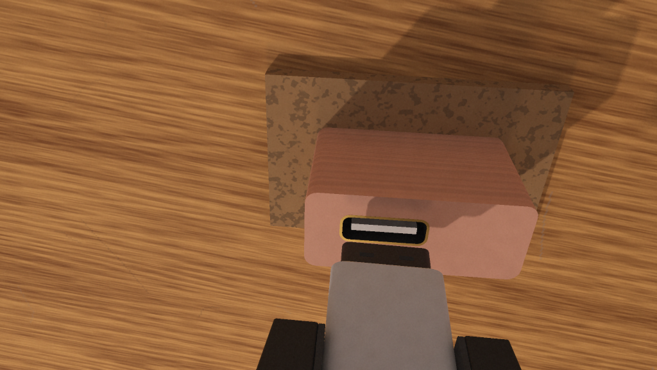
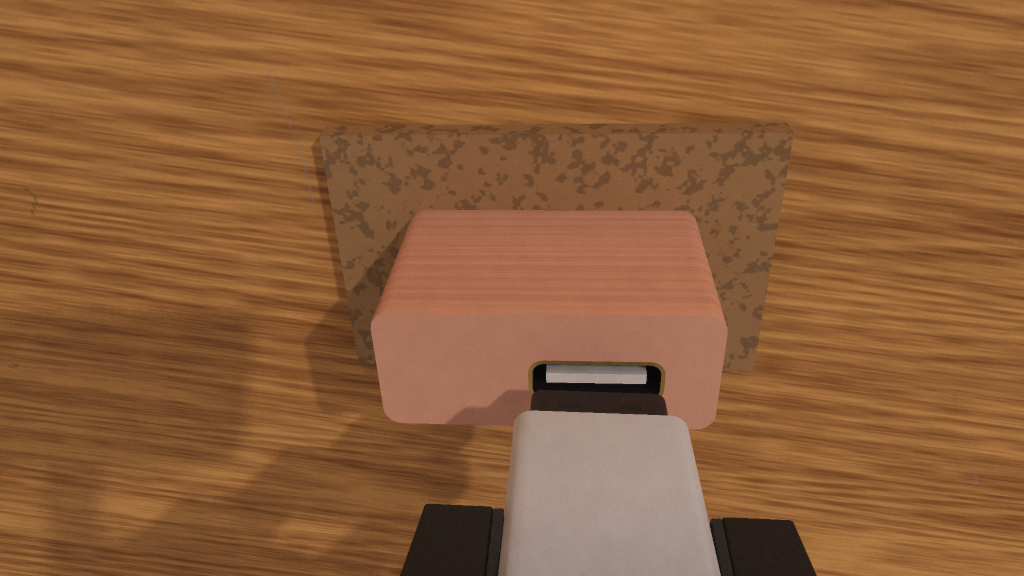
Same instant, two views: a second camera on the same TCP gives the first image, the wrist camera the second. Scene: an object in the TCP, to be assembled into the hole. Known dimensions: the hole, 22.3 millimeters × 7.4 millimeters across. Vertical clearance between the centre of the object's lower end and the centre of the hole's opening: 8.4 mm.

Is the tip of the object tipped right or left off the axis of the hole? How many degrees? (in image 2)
0°
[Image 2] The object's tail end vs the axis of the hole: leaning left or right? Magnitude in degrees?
0°
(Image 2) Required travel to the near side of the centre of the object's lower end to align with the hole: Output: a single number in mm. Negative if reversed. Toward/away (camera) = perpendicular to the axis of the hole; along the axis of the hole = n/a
-1.1
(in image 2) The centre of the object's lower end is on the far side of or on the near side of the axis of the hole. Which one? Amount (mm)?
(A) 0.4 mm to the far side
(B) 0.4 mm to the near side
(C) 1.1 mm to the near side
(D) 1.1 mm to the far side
C
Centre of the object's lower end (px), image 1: (384, 254)
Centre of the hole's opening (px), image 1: (384, 230)
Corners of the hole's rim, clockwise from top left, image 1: (343, 216), (427, 222), (423, 244), (341, 238)
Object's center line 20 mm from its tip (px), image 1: (386, 318)
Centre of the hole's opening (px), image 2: (596, 381)
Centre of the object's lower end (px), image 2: (597, 408)
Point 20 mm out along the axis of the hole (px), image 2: (599, 464)
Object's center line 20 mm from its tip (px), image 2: (601, 492)
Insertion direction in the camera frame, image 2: [0.07, -0.54, 0.84]
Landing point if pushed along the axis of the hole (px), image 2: (596, 376)
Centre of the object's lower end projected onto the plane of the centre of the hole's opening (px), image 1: (383, 233)
